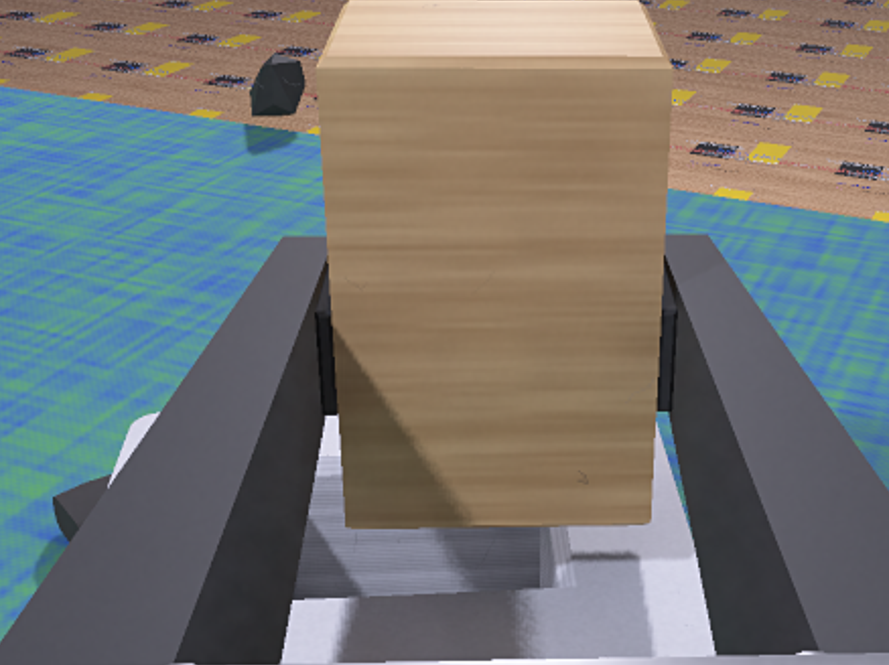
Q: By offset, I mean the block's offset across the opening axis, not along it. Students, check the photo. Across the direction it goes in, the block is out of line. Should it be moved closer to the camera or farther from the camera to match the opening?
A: Farther
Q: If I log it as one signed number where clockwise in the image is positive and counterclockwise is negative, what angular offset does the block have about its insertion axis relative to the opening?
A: 3°
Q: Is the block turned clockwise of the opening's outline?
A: Yes.
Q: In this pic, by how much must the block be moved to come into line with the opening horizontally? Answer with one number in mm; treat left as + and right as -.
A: +11.2 mm
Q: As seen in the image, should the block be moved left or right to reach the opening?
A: Left
